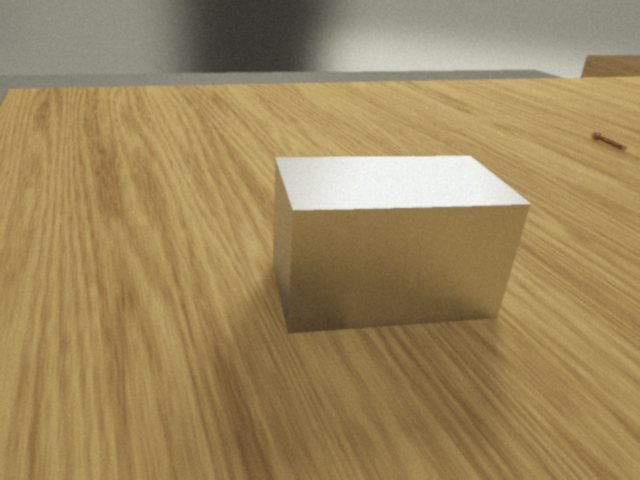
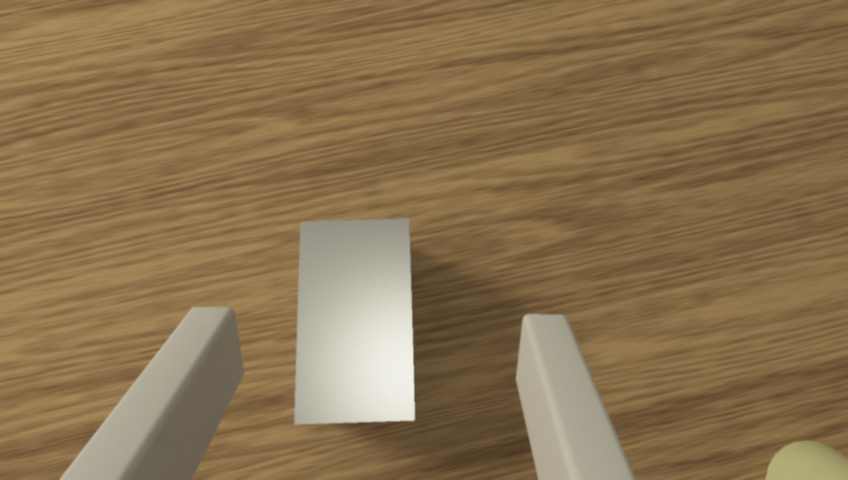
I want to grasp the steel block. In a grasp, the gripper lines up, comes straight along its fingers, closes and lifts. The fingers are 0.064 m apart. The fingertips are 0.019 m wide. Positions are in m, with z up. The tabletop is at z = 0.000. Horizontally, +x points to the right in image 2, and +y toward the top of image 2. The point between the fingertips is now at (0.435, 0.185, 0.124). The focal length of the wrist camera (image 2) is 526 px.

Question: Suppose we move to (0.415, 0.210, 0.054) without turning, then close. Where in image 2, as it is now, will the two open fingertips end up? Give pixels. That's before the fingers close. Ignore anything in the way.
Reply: (255, 287) and (427, 291)

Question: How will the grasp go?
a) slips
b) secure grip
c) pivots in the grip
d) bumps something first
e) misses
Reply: e

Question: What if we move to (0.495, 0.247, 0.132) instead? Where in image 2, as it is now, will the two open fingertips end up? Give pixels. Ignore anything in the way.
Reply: (496, 84) and (755, 89)

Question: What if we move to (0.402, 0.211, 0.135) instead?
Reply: (90, 222) and (375, 228)

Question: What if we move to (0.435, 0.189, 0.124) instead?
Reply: (242, 327) and (517, 333)

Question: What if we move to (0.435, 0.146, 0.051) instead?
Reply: (300, 473) and (486, 477)

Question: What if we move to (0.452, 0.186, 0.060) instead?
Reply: (353, 354) and (537, 358)

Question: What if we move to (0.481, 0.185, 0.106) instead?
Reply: (438, 346) and (681, 351)

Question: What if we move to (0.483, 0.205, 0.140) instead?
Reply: (454, 242) and (756, 248)

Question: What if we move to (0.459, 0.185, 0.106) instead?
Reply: (355, 346) and (598, 351)
